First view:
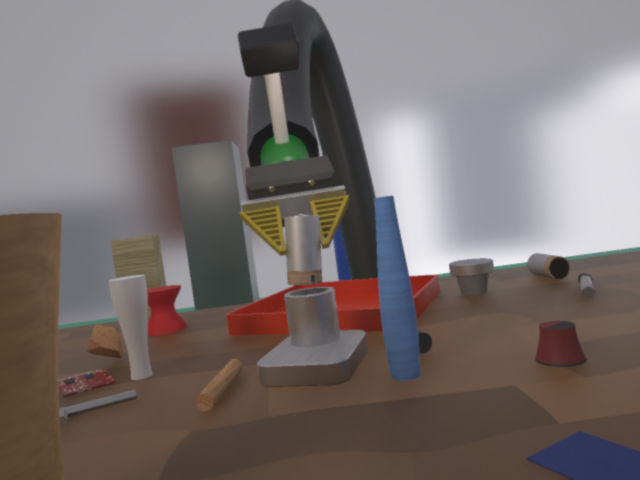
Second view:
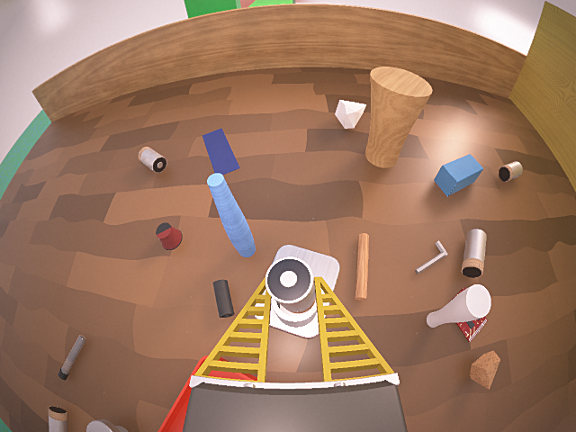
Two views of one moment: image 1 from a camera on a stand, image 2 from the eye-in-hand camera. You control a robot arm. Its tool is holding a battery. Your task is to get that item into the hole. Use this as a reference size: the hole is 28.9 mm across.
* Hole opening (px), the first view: [309, 291]
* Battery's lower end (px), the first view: [305, 283]
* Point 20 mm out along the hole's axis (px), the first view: [305, 264]
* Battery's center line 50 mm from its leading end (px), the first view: [301, 216]
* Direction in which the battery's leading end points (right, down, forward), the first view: [0.05, 1.00, -0.01]
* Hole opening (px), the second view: [295, 297]
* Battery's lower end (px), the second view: [298, 296]
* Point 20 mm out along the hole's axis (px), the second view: [294, 290]
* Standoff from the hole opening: 6.1 mm
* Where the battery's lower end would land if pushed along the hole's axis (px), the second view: [298, 297]
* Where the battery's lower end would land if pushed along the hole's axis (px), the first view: [306, 291]

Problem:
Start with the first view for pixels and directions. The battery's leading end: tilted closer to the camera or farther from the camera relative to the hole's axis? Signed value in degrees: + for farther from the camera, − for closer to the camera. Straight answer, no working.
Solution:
-3

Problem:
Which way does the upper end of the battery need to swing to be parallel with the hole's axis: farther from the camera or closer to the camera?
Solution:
Closer

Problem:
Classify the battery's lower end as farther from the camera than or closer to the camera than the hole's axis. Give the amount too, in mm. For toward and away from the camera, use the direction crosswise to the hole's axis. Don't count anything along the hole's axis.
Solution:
Farther, 0.2 mm

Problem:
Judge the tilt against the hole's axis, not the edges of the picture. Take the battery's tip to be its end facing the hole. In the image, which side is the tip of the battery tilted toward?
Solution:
Left

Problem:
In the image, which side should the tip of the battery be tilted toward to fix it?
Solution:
Right

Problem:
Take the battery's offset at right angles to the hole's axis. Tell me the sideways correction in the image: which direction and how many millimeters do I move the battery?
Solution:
Right, 2.3 mm
